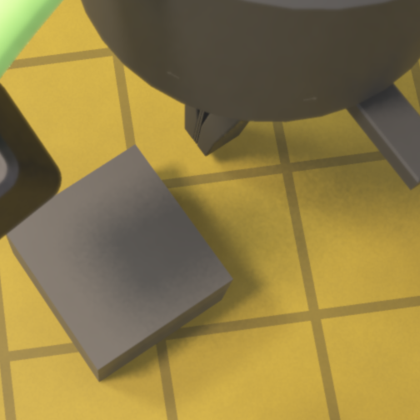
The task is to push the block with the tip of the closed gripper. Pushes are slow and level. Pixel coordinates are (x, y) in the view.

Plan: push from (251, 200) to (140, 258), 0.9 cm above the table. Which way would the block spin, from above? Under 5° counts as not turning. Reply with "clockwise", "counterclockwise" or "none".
none
